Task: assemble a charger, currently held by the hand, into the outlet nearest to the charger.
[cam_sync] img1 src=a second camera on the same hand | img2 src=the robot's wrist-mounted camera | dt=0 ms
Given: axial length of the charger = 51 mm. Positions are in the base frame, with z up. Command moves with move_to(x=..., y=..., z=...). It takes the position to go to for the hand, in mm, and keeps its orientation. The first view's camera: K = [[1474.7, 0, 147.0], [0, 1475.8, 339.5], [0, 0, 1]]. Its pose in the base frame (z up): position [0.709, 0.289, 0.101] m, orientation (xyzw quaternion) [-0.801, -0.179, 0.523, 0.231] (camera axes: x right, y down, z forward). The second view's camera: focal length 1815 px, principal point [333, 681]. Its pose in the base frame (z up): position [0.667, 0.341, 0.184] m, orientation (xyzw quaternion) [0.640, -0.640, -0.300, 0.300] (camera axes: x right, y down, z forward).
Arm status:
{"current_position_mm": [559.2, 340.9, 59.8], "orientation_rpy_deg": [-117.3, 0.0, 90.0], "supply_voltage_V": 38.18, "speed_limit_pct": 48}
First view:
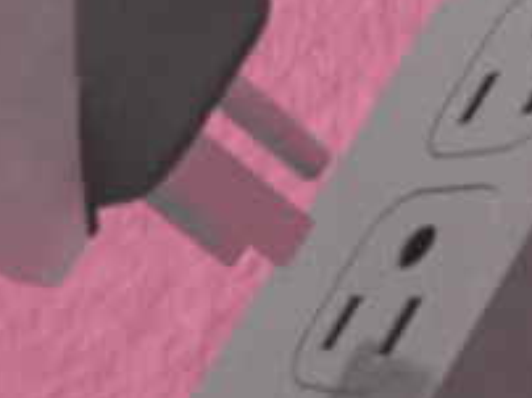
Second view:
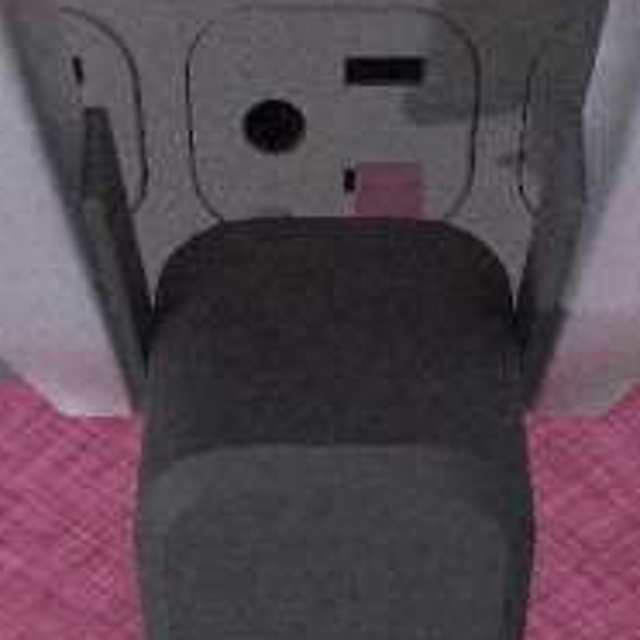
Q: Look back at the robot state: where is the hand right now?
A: [559.2, 340.9, 59.8]
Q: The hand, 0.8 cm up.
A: move_to(x=559.2, y=340.9, z=67.8)
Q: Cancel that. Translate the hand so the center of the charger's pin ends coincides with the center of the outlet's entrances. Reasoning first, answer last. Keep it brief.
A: Now at [559.2, 340.9, 59.8]
Move by [0.3, 0.0, -15.5]
x: 559.2 + 0.3 = 559.5
y: 340.9 + 0.0 = 340.9
z: 59.8 - 15.5 = 44.3
Final answer: move_to(x=559.5, y=340.9, z=44.3)
